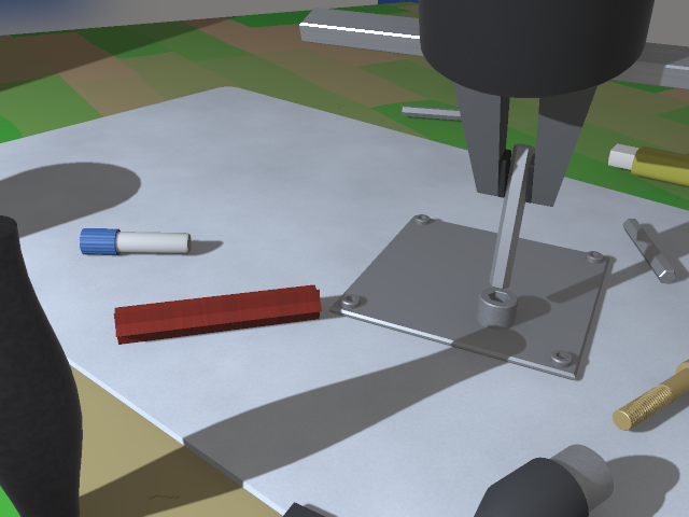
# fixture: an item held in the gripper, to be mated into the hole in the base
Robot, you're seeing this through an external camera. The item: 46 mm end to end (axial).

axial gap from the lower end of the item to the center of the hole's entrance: 5 mm
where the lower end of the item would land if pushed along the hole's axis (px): (496, 300)
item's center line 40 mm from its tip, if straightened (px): (517, 169)
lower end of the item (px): (498, 285)

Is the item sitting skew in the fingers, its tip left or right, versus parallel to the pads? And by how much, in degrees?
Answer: 0.0 degrees

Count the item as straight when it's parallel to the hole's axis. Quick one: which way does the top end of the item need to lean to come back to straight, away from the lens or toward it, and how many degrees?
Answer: Toward the lens, 9.9°

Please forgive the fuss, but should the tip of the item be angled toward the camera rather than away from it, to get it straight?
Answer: No

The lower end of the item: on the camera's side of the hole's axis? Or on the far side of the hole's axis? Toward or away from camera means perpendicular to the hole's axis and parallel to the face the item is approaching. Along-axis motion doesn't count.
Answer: camera's side

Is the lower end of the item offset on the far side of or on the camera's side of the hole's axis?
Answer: camera's side
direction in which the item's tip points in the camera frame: [-0.10, 0.94, 0.34]

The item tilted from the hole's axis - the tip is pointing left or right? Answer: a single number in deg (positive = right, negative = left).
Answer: -1.5

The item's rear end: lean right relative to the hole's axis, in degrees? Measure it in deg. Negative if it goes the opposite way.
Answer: 1.5
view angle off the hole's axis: 59.4 degrees
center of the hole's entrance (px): (498, 296)
